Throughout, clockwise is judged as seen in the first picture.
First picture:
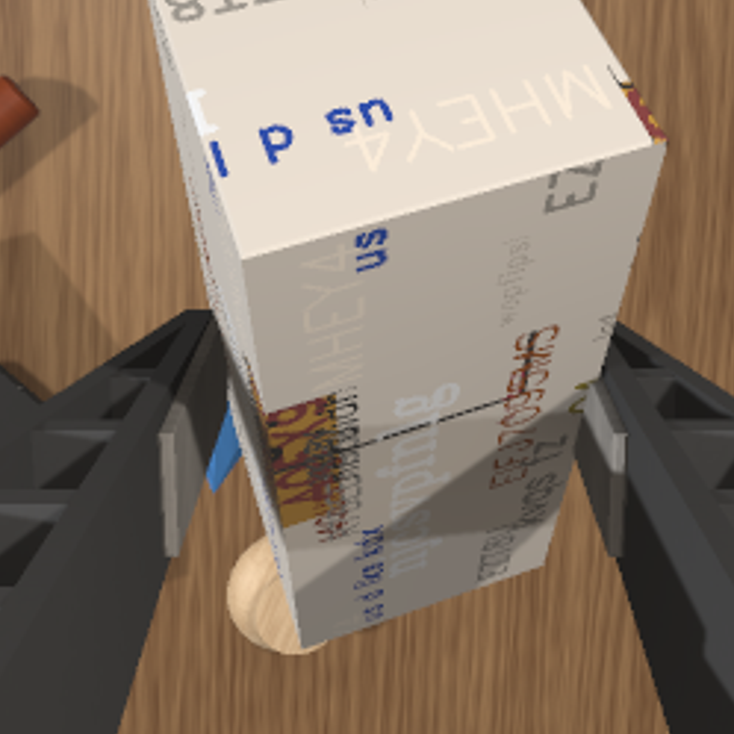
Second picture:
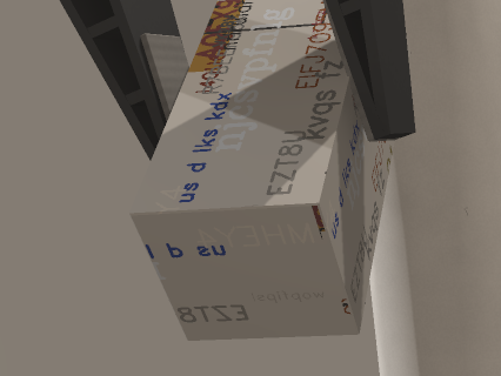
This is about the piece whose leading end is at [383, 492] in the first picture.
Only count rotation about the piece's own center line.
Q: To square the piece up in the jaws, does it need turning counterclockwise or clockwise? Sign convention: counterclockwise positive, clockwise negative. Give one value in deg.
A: -19
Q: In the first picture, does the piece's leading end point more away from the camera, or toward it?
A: Away
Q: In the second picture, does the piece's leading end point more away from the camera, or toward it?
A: Toward
